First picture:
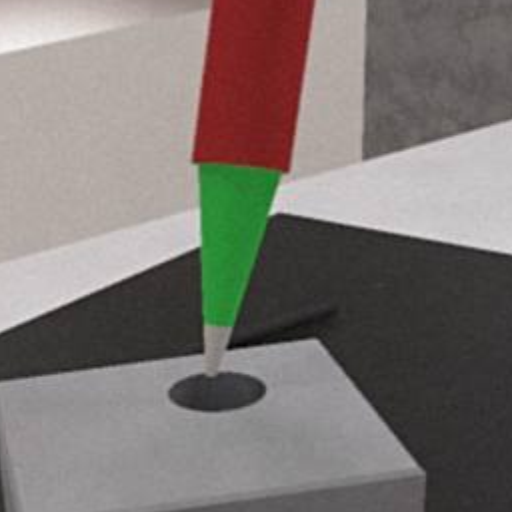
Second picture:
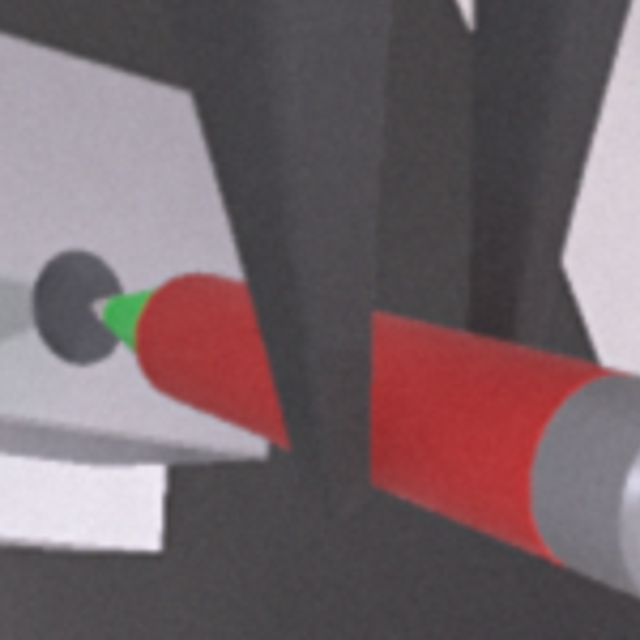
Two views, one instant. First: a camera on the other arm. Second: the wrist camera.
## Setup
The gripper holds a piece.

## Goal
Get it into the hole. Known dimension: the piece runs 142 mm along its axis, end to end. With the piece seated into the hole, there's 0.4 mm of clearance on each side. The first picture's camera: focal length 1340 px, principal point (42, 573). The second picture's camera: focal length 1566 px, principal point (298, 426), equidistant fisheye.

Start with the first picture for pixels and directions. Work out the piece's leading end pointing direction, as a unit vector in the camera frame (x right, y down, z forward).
[-0.11, 0.96, 0.25]

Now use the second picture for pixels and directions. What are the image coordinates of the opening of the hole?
(80, 307)

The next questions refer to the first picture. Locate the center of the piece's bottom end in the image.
(211, 376)

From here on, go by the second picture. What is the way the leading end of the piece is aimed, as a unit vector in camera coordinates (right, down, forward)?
[-0.46, -0.18, 0.87]

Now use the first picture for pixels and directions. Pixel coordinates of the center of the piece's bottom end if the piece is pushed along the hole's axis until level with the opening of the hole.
(211, 392)

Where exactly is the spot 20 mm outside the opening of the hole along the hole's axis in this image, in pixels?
(213, 292)

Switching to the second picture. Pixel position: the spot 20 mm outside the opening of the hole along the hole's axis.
(157, 292)

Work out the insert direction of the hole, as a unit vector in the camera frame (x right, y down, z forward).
[-0.69, 0.05, 0.72]

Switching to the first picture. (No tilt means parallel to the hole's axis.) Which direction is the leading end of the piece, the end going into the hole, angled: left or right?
left

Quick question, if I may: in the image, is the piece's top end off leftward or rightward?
It is off 10° rightward.

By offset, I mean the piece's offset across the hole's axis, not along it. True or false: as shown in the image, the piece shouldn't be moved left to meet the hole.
True

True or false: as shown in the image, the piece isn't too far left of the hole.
False

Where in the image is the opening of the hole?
(216, 391)

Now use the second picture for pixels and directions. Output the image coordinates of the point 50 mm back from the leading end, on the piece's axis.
(231, 349)

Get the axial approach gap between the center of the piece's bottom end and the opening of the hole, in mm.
3.3 mm

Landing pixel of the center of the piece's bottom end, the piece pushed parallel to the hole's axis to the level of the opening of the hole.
(85, 308)

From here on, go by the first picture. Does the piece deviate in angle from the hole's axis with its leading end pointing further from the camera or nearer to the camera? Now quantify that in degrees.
nearer, 18 deg

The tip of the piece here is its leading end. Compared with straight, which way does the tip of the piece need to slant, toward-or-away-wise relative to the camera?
Away from the camera

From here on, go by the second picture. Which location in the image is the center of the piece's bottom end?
(97, 306)

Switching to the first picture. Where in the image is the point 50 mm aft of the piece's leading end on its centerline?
(249, 102)

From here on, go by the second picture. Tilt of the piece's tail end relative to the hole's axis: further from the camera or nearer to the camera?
nearer

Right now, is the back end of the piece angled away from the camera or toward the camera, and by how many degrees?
Toward the camera, 18 degrees
